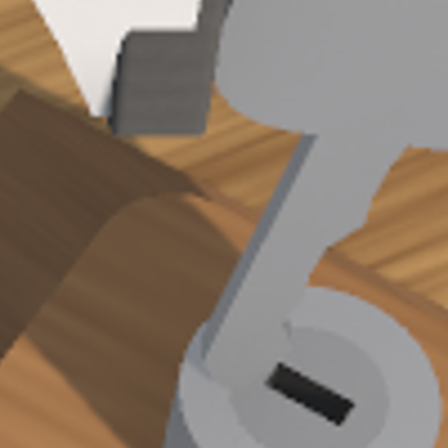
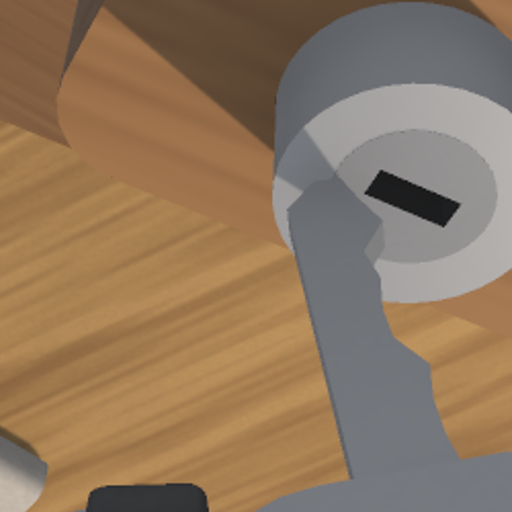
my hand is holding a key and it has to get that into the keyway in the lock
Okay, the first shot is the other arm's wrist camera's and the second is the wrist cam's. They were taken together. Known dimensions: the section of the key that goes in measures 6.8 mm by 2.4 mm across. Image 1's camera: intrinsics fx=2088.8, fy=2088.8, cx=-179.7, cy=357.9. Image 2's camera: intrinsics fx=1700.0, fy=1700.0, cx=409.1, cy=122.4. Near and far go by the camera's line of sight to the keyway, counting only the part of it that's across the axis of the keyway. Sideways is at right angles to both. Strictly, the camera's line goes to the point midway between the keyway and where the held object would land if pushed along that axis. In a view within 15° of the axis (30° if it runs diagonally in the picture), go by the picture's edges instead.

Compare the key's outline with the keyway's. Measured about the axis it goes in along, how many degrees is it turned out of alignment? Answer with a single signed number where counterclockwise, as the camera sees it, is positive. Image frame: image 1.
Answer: +32 degrees

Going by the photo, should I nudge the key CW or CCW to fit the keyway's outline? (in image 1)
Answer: Nudge it 32° CW.

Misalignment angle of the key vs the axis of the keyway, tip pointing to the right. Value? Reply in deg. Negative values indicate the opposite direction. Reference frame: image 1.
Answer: -8

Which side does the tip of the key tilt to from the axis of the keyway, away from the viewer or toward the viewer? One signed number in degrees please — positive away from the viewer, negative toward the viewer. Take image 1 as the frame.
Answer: -7

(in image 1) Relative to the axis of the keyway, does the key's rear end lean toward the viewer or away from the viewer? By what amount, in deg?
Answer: Away, 7°

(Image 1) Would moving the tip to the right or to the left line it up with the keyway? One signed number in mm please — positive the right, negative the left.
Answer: 6.4

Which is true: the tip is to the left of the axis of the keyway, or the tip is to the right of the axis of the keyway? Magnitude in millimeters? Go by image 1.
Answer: Left, 6.4 mm

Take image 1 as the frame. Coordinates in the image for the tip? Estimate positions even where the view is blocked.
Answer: (231,375)

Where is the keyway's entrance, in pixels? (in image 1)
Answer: (309,394)

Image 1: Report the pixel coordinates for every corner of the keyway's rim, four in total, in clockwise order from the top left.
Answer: (279,362), (355,403), (340,427), (263,384)

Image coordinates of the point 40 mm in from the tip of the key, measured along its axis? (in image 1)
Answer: (409,43)

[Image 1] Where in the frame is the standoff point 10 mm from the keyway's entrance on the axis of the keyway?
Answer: (331,330)

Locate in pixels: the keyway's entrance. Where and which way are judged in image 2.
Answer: (412,198)

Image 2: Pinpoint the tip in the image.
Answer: (327,193)

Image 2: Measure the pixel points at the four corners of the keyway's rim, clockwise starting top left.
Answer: (380,168), (461,203), (444,227), (363,193)

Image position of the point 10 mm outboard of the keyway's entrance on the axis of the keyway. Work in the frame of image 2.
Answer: (418,287)

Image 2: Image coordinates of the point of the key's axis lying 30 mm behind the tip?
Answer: (407,467)

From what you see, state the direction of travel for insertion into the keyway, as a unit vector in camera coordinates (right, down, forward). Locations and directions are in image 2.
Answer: [-0.04, -0.59, 0.81]

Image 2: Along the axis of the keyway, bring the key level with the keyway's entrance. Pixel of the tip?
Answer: (327,189)

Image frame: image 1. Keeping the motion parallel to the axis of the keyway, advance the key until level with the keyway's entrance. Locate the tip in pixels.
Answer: (230,378)

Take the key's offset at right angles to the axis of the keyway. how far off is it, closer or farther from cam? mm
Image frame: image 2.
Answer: closer, 1.1 mm

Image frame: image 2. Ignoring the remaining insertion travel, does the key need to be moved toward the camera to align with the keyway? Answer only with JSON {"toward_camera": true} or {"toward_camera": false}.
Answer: {"toward_camera": false}
